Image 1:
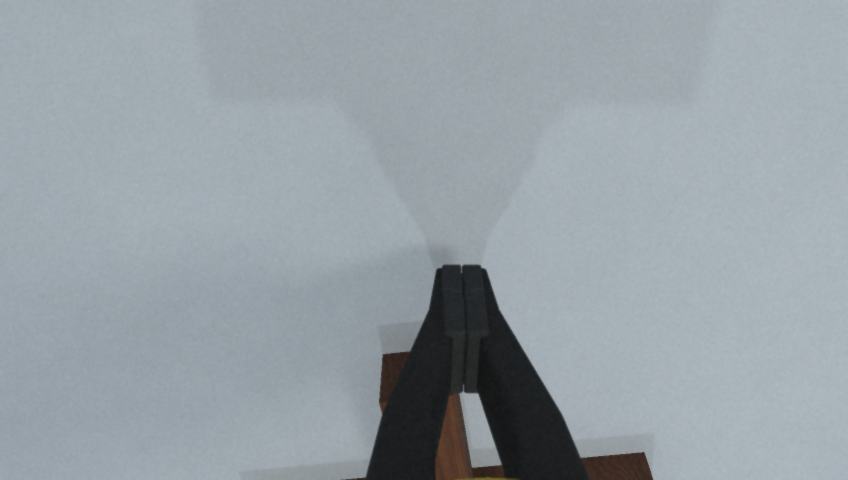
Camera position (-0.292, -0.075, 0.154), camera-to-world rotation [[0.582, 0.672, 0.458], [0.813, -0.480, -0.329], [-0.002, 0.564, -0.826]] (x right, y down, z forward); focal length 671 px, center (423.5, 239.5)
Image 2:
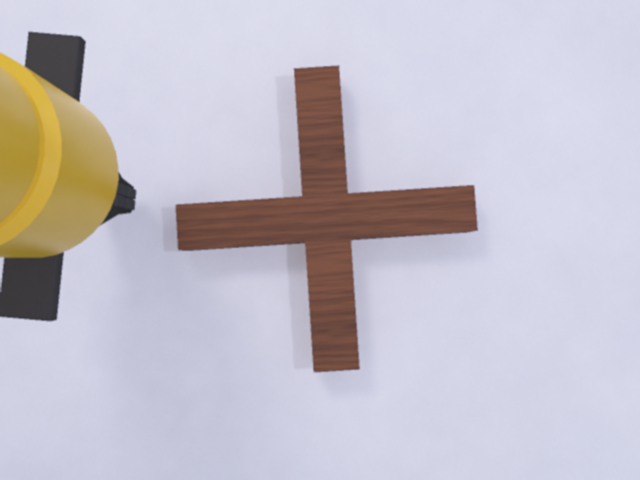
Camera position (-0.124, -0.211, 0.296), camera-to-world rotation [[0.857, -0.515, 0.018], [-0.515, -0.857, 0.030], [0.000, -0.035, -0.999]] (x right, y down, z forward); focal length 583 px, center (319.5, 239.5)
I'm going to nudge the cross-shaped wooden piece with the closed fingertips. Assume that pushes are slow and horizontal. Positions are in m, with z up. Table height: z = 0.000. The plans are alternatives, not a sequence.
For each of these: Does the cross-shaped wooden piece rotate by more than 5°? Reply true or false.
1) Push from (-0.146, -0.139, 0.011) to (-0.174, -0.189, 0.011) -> true
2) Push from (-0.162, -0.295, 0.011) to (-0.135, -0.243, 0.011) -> false
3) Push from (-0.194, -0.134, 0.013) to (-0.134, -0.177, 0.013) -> false
